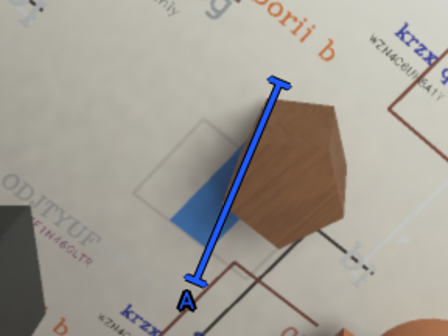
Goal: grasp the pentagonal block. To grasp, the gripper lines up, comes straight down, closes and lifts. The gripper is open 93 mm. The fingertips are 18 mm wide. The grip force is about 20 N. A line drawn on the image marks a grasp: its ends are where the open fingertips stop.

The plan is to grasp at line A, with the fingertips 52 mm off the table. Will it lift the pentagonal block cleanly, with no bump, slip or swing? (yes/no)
no
